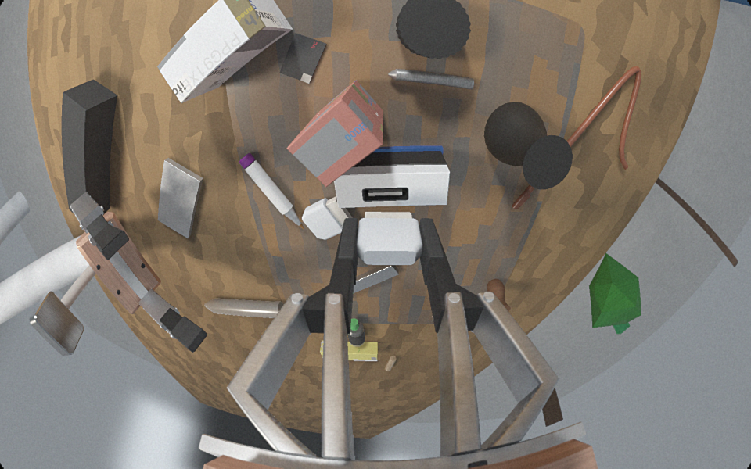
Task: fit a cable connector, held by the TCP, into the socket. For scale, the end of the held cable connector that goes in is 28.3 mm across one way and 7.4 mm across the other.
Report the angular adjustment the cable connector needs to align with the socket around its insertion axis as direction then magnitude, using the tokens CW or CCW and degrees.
CCW 3

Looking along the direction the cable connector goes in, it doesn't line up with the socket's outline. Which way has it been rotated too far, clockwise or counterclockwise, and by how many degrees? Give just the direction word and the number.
clockwise 3
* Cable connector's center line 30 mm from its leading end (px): (389, 248)

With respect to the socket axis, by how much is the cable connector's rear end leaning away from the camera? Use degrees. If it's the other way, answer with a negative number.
-1
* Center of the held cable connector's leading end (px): (388, 216)
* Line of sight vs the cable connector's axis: 34°
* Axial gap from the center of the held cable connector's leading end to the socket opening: 20 mm
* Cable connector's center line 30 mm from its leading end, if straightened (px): (388, 249)

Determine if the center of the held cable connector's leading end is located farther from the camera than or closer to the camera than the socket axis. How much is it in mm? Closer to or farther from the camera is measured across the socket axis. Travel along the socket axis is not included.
Farther, 4 mm
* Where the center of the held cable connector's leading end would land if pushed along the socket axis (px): (387, 199)
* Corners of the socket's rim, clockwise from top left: (363, 190), (407, 188), (407, 198), (364, 200)
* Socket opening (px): (385, 194)
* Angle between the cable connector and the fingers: 2°
